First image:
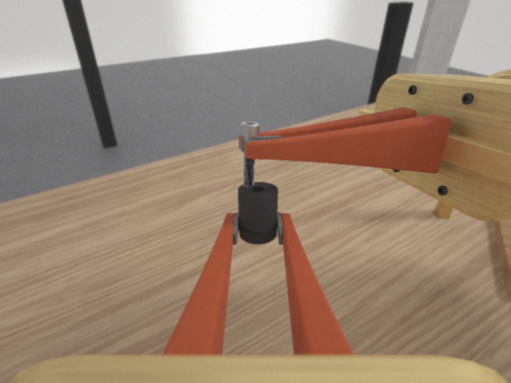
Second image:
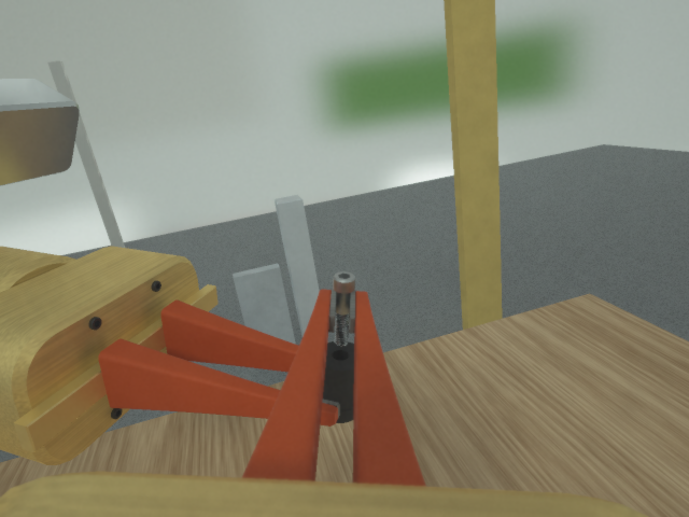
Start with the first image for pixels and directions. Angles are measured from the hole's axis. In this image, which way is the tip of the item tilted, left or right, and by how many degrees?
Left, 2 degrees
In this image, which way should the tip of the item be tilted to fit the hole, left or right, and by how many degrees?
Right, 2 degrees
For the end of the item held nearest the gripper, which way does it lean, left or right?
right
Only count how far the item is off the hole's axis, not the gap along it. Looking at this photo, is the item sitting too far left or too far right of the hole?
It's sitting too far left.
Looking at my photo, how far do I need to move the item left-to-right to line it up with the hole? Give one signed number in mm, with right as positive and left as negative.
+4 mm
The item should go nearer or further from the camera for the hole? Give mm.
Further, 1 mm.
